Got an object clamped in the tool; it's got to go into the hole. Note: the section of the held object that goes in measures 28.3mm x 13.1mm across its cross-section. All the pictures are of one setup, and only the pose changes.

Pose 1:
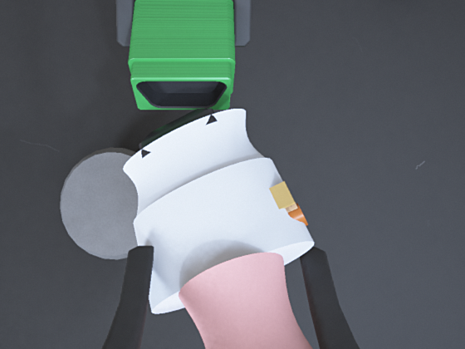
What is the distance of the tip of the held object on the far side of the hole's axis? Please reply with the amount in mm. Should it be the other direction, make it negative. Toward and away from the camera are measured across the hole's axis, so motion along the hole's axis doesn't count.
-2
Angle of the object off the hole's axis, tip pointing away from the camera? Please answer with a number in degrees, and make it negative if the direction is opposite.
11
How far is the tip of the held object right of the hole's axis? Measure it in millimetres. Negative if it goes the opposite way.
-1

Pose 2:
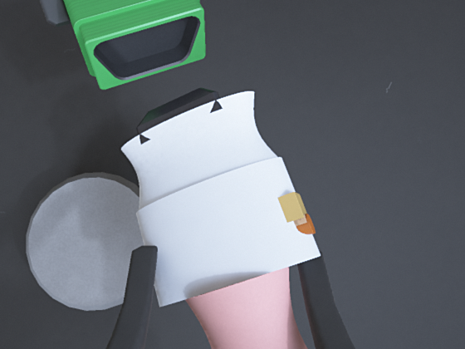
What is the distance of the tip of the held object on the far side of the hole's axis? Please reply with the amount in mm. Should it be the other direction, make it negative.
15
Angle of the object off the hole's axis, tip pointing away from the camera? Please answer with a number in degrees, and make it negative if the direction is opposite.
-15
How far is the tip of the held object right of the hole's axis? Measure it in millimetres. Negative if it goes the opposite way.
1

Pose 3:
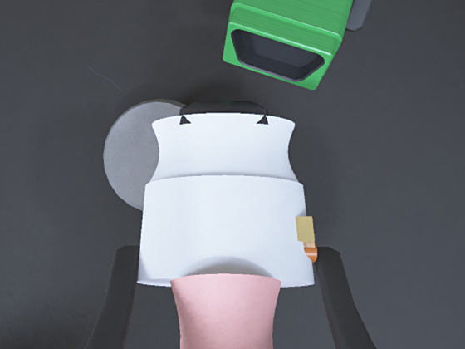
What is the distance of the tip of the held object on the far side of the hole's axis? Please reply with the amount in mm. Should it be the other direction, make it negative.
5
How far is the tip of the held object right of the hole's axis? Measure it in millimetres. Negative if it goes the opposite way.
-10

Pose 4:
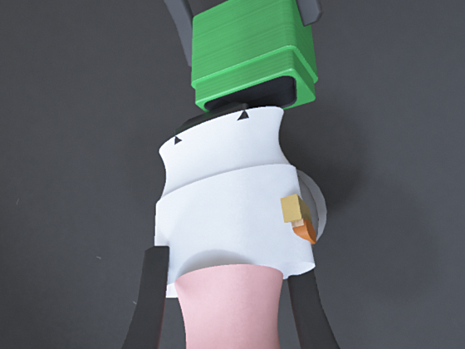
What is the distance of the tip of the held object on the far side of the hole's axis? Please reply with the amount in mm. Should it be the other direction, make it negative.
6
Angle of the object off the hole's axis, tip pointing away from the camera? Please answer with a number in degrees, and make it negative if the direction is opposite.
7
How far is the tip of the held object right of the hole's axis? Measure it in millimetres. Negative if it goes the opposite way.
-13

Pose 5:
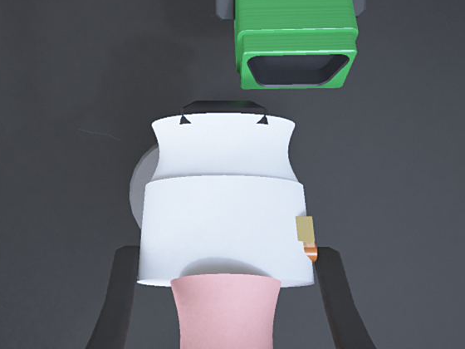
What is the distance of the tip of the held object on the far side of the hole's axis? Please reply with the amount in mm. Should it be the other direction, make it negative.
2
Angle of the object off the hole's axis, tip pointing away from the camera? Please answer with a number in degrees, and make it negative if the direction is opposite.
0
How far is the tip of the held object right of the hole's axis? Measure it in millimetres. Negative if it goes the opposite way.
-25

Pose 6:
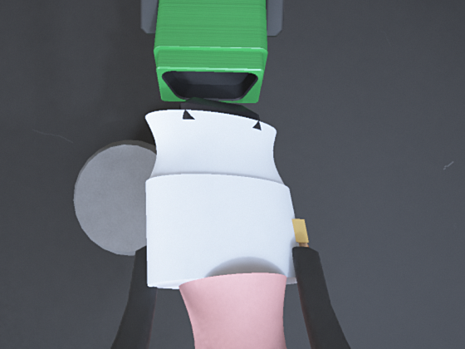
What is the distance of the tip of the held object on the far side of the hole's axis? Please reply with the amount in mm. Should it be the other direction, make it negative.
-2
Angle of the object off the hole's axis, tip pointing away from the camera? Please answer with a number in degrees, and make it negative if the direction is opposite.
0
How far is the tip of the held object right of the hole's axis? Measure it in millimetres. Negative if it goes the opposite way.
1

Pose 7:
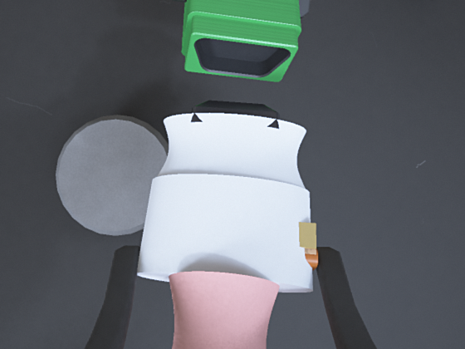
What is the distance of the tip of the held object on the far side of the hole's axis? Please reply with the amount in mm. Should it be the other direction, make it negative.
5
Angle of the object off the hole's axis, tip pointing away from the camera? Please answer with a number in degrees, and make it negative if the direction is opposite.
1
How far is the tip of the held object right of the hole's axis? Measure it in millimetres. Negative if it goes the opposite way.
-1

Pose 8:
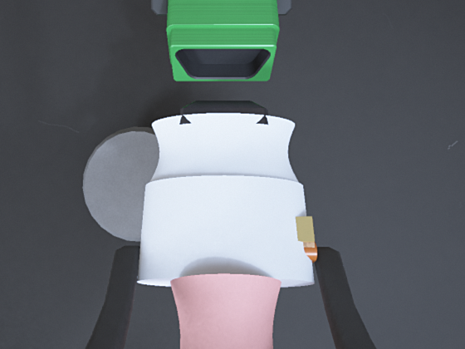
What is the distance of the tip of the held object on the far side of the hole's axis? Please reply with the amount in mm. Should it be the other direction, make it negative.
0
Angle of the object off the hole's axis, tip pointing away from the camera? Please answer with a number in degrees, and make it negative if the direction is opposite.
0
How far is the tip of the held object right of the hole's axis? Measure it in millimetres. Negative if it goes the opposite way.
0
